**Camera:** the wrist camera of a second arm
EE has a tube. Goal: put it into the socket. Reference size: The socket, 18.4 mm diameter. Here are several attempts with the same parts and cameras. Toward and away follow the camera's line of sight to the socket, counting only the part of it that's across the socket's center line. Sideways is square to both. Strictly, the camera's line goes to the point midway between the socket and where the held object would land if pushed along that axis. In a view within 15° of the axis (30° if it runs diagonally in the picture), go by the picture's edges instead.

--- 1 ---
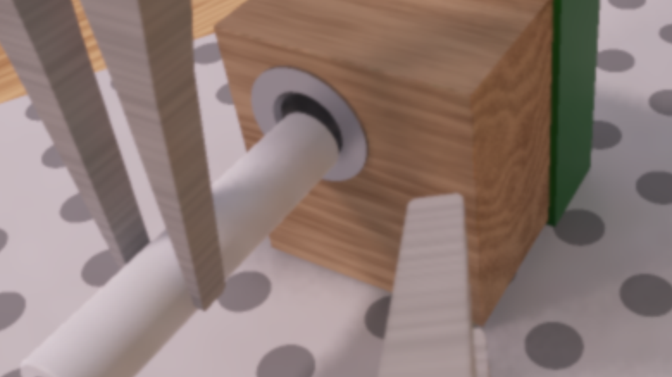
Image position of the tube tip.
x=309, y=141
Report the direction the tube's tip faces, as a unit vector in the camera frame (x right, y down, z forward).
[0.46, -0.57, 0.68]

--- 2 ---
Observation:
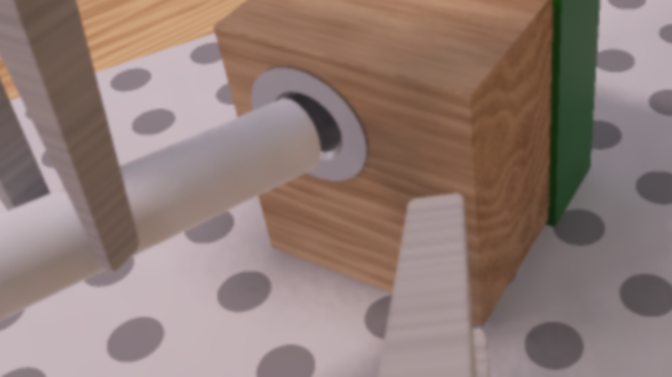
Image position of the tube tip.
x=295, y=135
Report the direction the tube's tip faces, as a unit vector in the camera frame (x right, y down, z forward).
[0.69, -0.36, 0.63]

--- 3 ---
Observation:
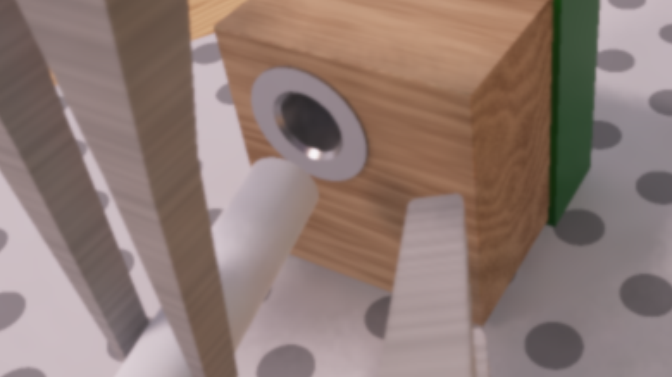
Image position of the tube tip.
x=283, y=186
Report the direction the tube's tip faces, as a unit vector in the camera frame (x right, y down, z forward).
[0.26, -0.63, 0.73]

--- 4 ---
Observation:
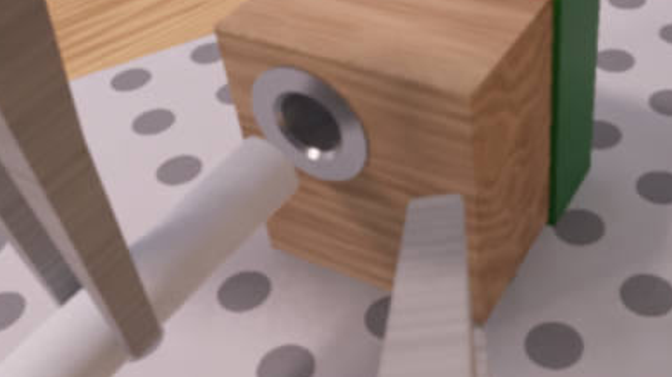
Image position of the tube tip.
x=270, y=165
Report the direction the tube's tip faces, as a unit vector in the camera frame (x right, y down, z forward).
[0.54, -0.62, 0.58]

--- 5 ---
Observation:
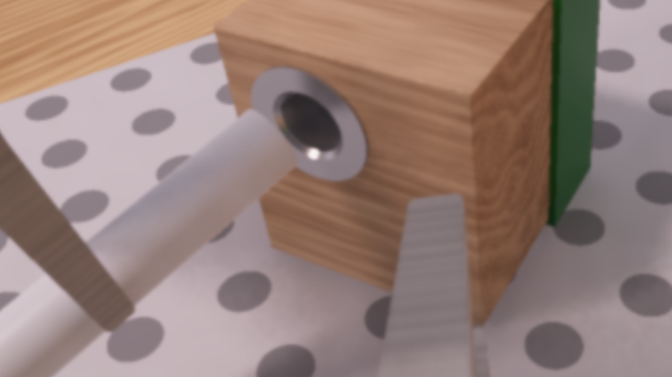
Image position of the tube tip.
x=272, y=138
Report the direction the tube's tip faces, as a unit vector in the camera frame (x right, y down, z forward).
[0.67, -0.63, 0.39]

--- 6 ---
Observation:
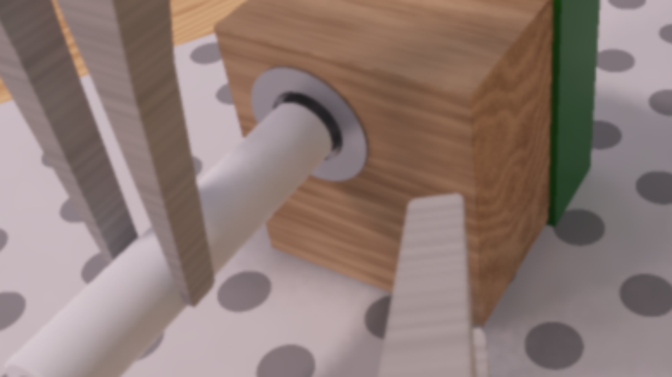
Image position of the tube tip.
x=302, y=131
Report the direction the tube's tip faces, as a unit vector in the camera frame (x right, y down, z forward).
[0.46, -0.59, 0.66]

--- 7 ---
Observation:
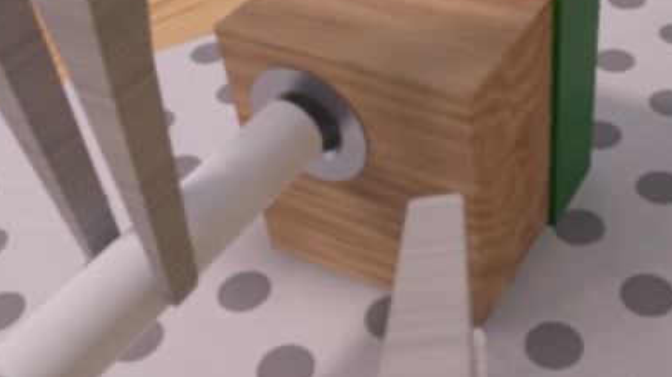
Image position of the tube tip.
x=292, y=130
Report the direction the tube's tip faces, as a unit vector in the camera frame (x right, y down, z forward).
[0.47, -0.58, 0.67]

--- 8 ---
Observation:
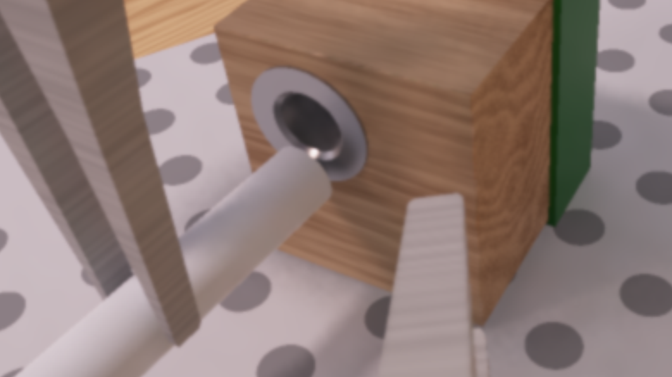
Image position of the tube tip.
x=304, y=174
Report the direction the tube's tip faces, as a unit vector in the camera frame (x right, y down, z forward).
[0.54, -0.56, 0.63]
